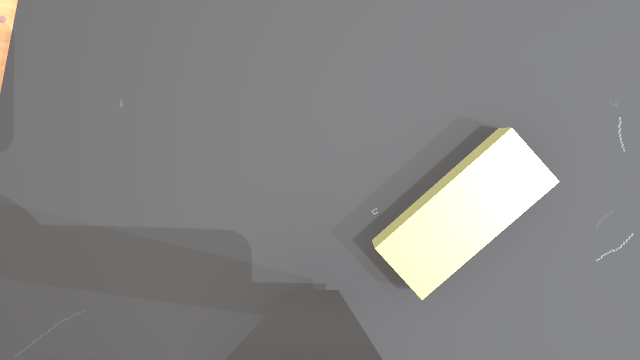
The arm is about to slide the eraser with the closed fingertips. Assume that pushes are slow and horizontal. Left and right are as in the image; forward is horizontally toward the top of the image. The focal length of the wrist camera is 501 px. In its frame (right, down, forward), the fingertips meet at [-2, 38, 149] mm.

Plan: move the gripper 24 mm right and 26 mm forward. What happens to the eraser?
It slides, and turns clockwise by about 15° (seen from above).

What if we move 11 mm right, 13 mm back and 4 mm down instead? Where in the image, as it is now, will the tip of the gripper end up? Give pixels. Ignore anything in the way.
[348, 343]
